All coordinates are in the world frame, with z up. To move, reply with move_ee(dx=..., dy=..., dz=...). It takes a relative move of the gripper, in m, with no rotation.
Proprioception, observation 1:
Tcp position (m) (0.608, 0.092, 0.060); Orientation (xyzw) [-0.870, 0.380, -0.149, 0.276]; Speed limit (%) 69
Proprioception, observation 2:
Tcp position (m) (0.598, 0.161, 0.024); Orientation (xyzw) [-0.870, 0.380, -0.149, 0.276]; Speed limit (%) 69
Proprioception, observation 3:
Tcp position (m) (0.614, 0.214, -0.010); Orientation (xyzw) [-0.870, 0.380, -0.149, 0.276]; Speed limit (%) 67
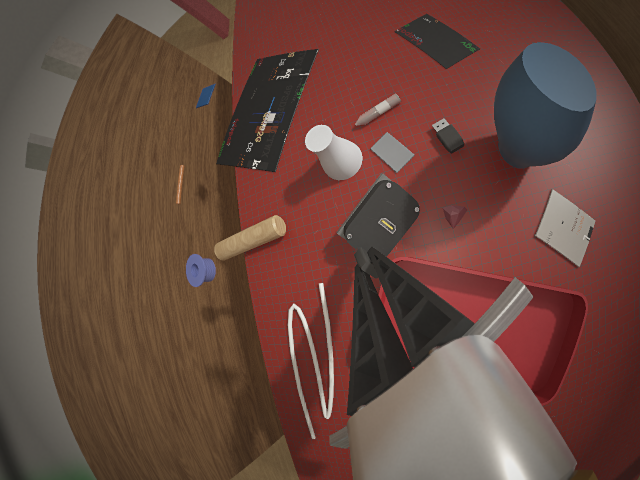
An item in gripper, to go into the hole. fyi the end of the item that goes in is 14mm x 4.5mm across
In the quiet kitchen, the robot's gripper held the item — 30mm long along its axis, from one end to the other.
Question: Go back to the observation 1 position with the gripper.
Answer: move_ee(dx=-0.006, dy=-0.122, dz=0.070)
